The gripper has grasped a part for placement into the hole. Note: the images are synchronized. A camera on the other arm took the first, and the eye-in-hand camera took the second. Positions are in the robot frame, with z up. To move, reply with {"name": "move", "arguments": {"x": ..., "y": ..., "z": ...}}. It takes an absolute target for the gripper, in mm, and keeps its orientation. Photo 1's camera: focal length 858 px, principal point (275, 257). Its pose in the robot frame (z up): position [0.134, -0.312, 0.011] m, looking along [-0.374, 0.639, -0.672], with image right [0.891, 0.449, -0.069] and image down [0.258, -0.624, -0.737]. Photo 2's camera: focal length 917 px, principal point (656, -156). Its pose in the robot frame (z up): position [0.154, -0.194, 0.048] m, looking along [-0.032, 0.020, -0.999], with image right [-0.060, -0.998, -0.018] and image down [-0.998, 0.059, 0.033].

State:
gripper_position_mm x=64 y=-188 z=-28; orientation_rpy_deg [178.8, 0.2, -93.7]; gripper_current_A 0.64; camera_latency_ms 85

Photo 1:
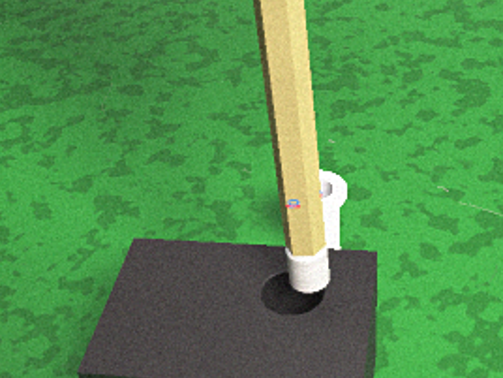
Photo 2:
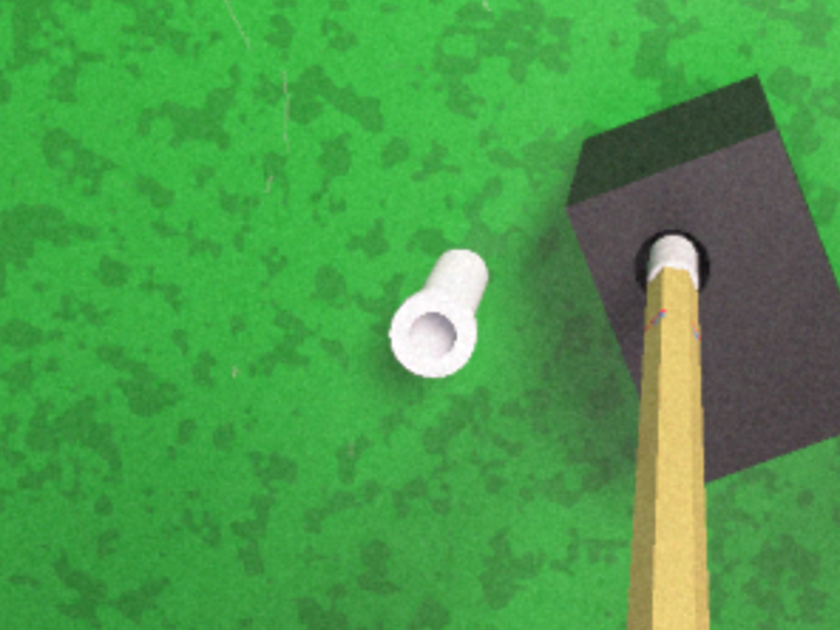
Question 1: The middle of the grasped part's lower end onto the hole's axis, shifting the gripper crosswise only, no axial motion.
{"name": "move", "arguments": {"x": 59, "y": -188, "z": -28}}
